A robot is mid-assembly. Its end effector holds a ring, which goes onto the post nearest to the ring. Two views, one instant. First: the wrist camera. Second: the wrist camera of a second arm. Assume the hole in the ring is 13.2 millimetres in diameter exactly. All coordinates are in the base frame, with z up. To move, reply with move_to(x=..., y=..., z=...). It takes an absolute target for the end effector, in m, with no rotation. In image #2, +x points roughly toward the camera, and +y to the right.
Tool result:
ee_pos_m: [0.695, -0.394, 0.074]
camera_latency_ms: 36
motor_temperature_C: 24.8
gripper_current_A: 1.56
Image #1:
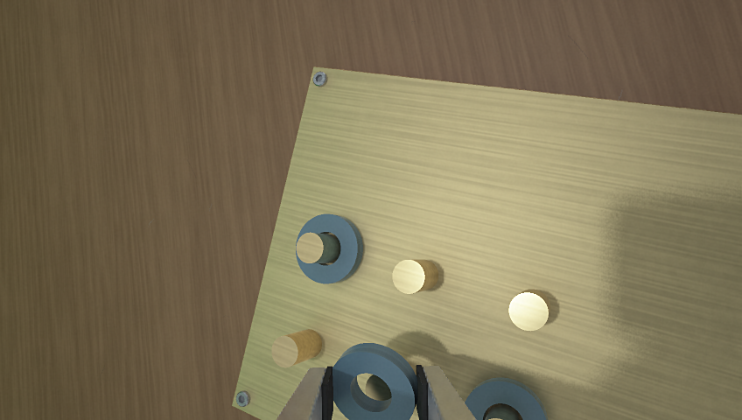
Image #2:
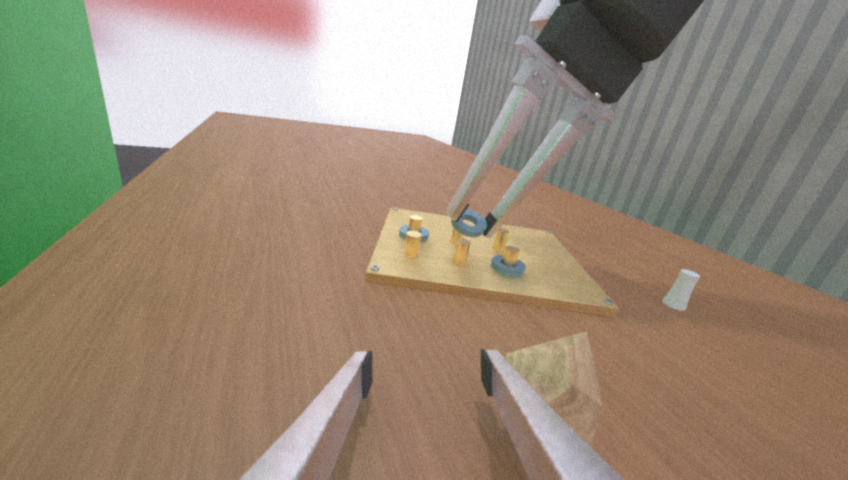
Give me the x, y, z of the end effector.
[0.695, -0.394, 0.074]
